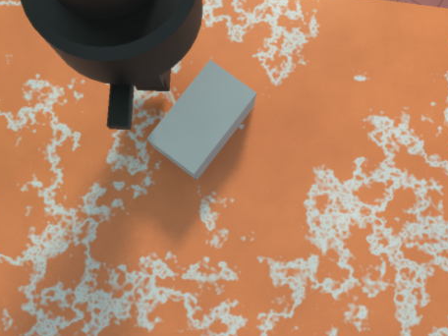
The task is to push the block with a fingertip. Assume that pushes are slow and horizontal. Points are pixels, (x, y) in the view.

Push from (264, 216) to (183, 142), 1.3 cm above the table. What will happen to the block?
It slides, and turns clockwise by about 40° (seen from above).
